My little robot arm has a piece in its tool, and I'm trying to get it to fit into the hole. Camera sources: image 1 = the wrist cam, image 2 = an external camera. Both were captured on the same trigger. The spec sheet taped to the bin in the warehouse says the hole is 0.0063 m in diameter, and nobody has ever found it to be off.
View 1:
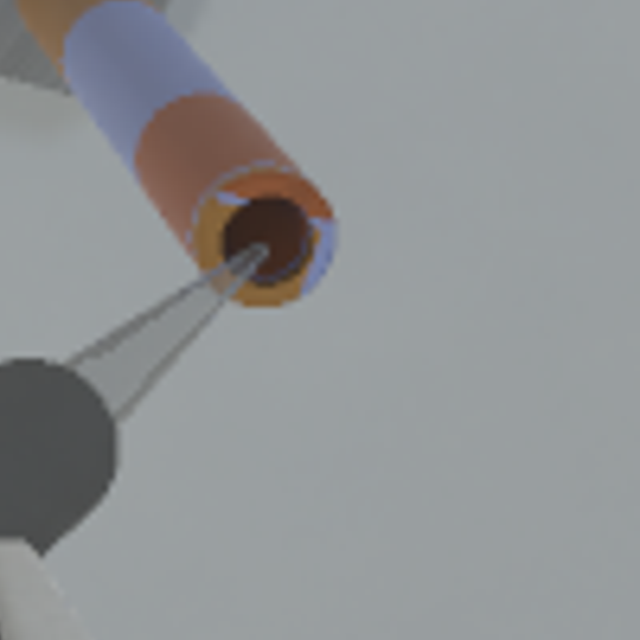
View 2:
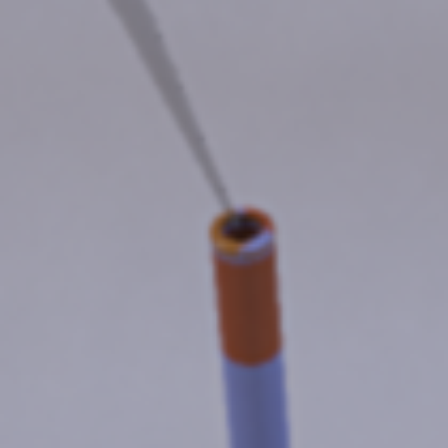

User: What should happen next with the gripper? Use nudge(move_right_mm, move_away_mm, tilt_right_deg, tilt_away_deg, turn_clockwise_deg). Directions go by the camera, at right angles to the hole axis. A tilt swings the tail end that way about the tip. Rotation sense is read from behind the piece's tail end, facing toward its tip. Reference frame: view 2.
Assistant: nudge(0.8, 0.1, 19, -18, 0)
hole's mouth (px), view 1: (267, 241)
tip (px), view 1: (259, 251)
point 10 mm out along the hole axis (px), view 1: (299, 282)
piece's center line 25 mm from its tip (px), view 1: (157, 338)
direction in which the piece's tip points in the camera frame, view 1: [0.40, -0.24, 0.88]
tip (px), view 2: (236, 226)
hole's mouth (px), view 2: (241, 227)
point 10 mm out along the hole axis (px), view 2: (237, 176)
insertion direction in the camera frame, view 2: [0.01, 0.65, 0.76]
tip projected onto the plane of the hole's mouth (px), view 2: (236, 228)
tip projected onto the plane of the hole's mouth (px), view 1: (258, 249)
